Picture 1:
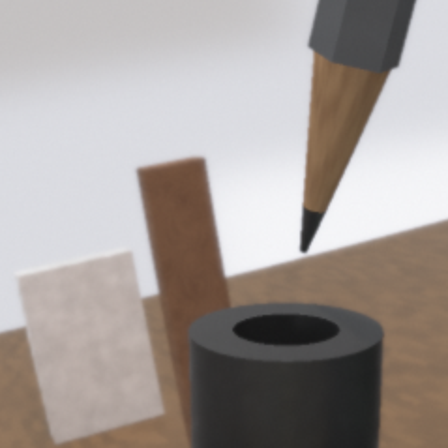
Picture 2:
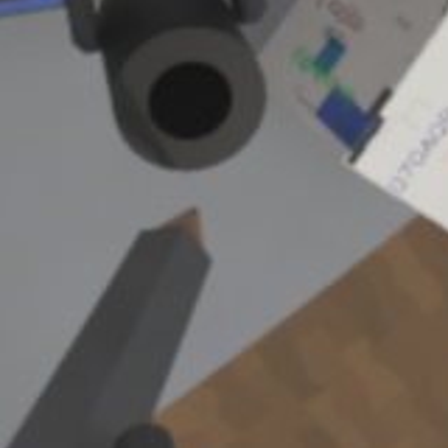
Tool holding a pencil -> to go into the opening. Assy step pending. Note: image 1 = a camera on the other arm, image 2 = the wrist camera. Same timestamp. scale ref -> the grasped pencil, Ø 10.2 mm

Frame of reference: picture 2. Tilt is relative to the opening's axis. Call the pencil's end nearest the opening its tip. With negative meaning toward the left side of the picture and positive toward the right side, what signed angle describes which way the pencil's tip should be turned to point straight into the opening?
-10.3°
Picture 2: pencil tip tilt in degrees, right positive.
10.3
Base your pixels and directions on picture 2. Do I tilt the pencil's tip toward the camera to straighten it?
Yes.
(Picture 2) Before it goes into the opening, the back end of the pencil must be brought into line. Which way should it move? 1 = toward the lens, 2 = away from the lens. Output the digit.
2
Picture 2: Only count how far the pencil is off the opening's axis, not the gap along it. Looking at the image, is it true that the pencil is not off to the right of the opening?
Yes
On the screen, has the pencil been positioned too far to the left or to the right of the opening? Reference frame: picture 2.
It has been positioned too far to the left.
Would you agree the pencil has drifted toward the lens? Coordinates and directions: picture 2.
No
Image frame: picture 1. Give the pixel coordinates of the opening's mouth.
[286, 328]
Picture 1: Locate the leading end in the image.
[303, 251]
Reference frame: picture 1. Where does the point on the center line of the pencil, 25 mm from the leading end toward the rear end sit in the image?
[355, 49]
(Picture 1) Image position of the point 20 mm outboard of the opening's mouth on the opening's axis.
[286, 138]
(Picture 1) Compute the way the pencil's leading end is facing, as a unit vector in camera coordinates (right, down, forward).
[-0.20, 0.90, 0.39]
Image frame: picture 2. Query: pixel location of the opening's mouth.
[190, 101]
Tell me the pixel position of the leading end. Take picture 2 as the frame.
[194, 210]
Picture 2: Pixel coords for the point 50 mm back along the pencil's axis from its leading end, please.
[130, 343]
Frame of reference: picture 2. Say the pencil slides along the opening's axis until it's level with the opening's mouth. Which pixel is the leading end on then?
[188, 192]
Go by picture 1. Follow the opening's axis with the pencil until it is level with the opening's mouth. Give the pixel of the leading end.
[302, 296]
